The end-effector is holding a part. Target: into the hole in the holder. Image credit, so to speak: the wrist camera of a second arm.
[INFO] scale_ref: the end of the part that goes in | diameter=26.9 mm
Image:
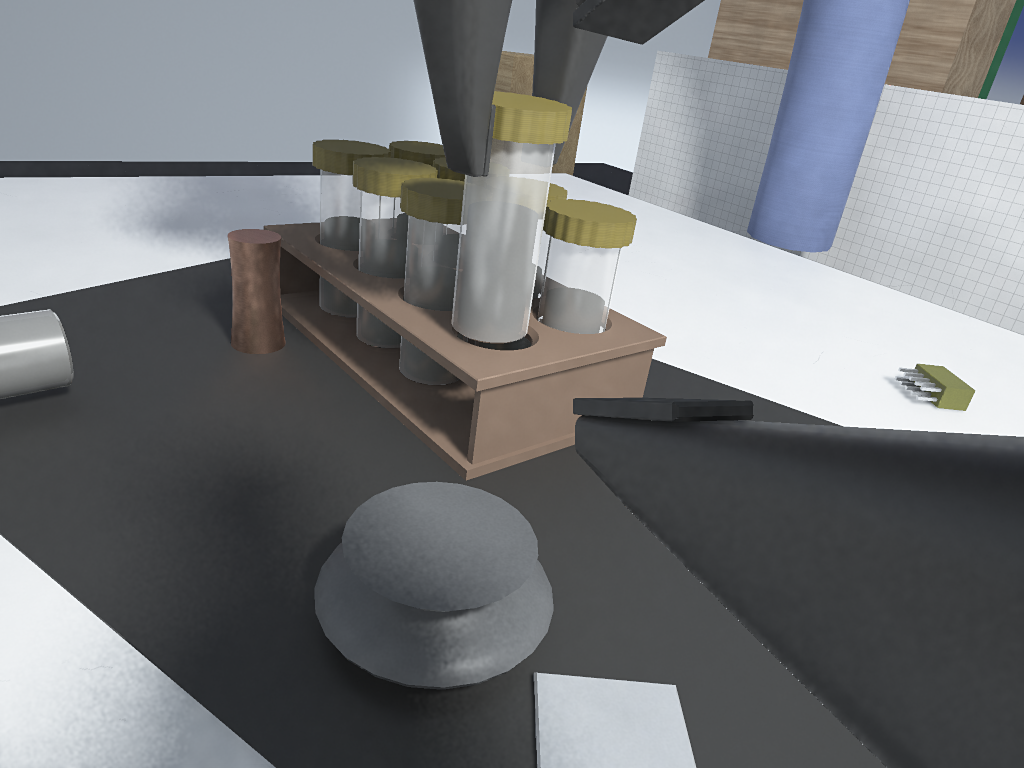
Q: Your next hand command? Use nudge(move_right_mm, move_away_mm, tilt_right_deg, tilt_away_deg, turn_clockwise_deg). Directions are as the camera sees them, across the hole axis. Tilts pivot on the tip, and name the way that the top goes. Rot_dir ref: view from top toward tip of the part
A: nudge(2.3, 3.7, 0, 2, 0)
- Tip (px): [489, 328]
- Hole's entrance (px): [495, 331]
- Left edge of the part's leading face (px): [455, 323]
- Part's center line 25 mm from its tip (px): [497, 260]
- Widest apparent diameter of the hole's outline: 76 px
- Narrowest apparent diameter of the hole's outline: 29 px
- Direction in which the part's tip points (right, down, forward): [-0.13, 0.87, 0.48]
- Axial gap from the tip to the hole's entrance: 2.7 mm
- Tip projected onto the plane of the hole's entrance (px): [488, 335]
